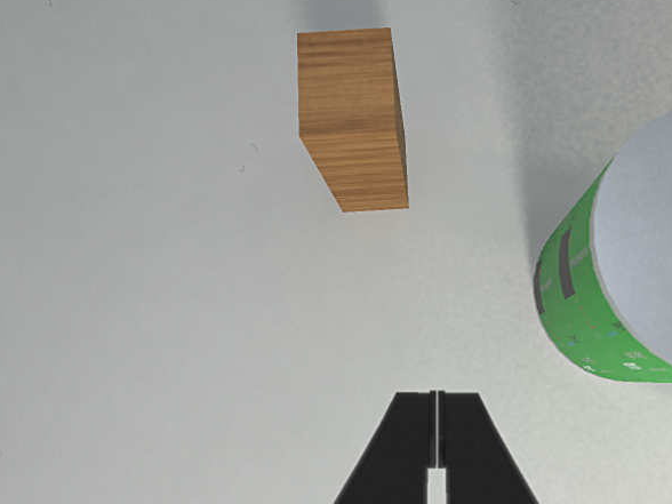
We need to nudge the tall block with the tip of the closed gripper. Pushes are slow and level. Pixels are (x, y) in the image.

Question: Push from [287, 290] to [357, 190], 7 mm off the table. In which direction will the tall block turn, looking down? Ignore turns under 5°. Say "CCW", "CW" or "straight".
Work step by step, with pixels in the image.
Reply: In the image, it goes mostly up.
The center of mass is at [362, 135]. Projected to the push's height, it's at [372, 168].
The push's line passes through the center of mass.
Pushing up, through the center of mass, slides it with almost no turn.
Answer: straight
